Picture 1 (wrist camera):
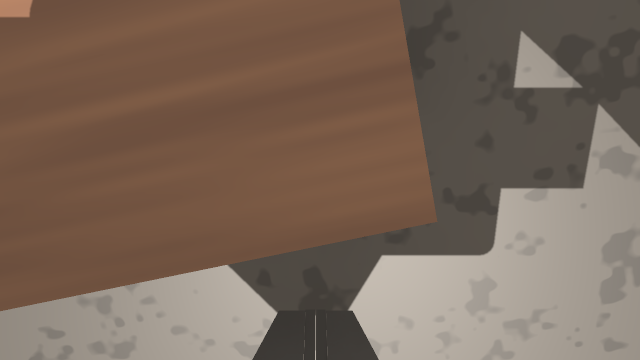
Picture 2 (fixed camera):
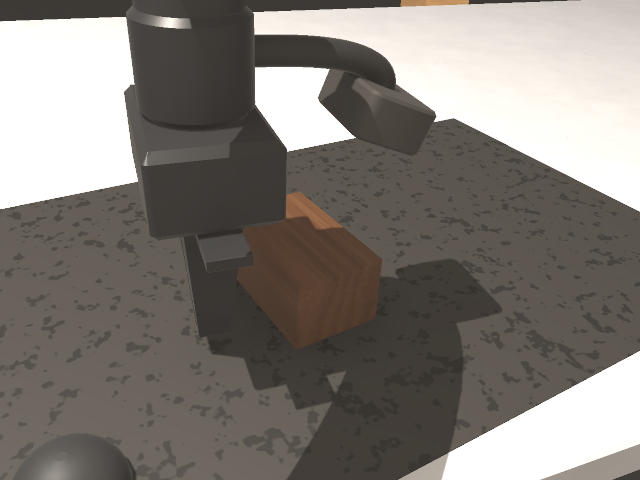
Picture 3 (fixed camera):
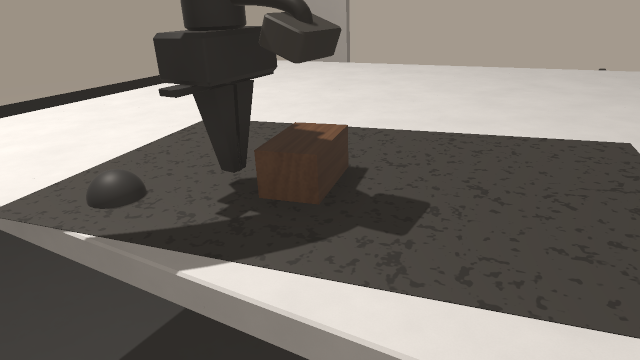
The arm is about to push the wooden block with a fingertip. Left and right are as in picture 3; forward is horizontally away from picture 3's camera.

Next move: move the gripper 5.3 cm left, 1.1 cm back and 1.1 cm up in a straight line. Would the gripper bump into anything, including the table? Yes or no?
No
